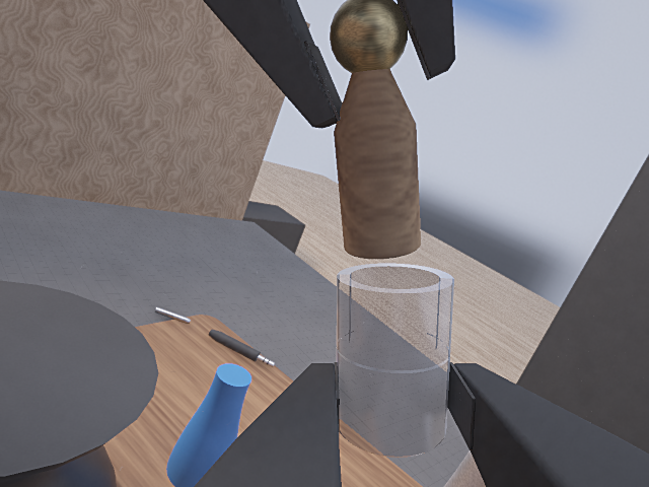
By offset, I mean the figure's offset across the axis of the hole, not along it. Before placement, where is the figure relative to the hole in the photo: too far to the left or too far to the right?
It's too far to the left.

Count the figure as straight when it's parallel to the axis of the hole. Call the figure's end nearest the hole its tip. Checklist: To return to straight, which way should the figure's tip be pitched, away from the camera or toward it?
The tip should be pitched 7° toward the camera.

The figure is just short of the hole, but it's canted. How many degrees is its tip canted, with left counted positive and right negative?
-5°

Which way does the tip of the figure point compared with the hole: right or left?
Right

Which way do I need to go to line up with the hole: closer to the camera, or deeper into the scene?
Closer to the camera.

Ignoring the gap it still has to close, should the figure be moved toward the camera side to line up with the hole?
Yes

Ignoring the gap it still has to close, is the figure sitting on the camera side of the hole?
No
